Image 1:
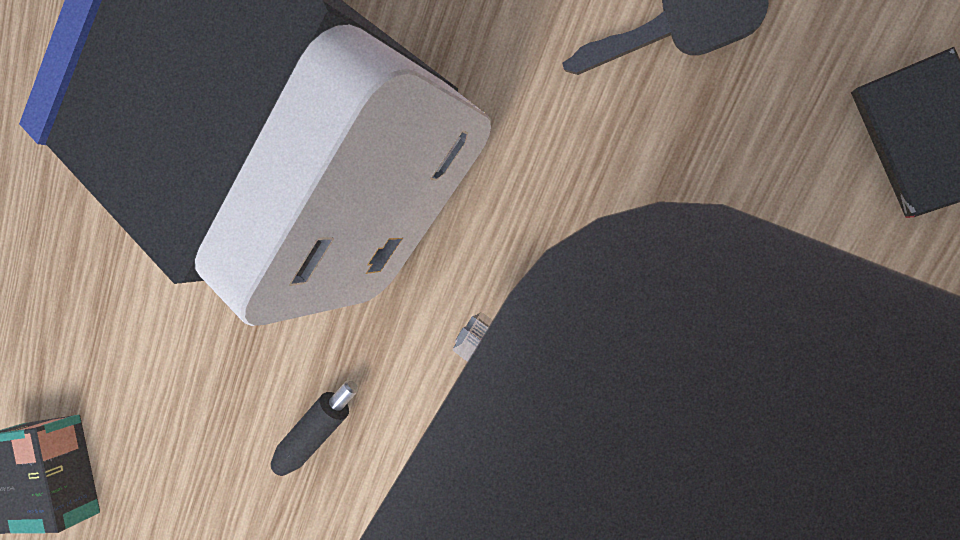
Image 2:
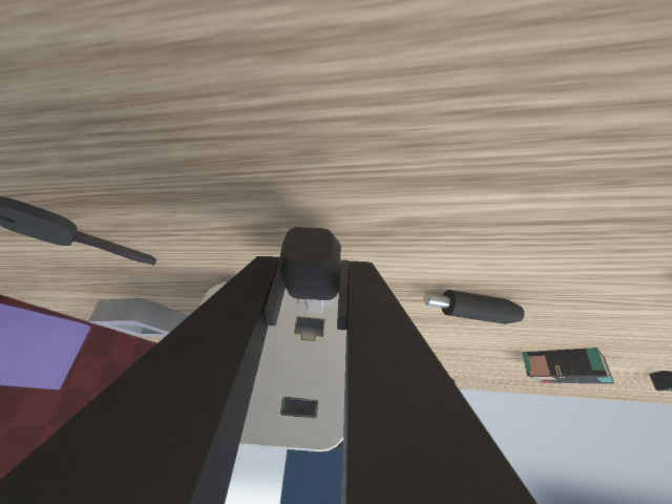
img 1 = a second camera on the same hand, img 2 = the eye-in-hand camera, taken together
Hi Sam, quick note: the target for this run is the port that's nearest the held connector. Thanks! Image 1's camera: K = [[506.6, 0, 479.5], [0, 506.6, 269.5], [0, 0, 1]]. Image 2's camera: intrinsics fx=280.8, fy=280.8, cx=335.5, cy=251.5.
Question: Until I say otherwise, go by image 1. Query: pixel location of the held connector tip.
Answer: (466, 330)

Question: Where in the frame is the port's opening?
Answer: (384, 255)

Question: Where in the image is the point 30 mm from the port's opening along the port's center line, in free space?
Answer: (460, 324)

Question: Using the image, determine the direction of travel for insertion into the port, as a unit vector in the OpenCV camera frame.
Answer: [-0.73, -0.63, 0.24]

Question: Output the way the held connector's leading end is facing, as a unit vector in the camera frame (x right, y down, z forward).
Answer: [-0.79, -0.55, 0.28]

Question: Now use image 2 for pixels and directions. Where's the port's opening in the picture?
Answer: (309, 326)

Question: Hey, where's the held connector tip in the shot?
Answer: (316, 297)

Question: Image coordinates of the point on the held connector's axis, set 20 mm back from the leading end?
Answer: (312, 273)

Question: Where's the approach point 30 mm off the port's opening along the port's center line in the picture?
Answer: (312, 304)

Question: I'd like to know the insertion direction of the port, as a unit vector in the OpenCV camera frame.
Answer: [-0.12, 0.48, 0.87]

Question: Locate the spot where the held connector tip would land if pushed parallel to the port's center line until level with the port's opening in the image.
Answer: (312, 321)

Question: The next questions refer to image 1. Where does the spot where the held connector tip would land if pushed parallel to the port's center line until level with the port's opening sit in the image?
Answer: (386, 257)

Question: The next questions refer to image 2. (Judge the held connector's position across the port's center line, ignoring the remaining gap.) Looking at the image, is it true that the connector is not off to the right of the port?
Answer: No

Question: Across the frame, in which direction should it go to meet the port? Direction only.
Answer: left

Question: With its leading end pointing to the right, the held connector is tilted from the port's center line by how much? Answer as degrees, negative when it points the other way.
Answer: 6

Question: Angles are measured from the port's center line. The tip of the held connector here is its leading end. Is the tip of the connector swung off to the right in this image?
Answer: Yes.

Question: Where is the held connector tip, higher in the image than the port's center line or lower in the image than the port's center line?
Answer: Higher
